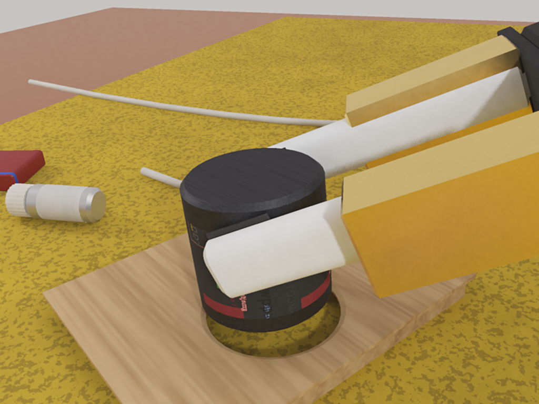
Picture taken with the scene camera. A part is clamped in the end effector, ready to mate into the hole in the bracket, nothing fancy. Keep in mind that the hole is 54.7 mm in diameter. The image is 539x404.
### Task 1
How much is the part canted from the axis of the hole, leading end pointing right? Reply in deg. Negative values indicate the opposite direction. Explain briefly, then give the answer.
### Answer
Leading end at [266, 292]
50 mm back along its center line: [252, 179]
If it were straight, that would be at [258, 179]
The difference has a component of 6.7 px left
At about 2.8 px/mm, that's 6.7 / 2.8 = 2.4 mm
Its back end leans asin(2.4 / 50) = 3° that way, so its leading end points right
Answer: 3
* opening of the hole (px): [273, 307]
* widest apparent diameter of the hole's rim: 135 px
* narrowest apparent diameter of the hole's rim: 86 px
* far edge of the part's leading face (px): [264, 259]
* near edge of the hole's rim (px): [276, 355]
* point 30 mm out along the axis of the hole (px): [269, 244]
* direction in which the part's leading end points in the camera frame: [0.10, 0.89, 0.45]
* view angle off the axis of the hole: 51°
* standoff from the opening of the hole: 7.5 mm
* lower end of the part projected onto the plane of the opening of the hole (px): [267, 307]
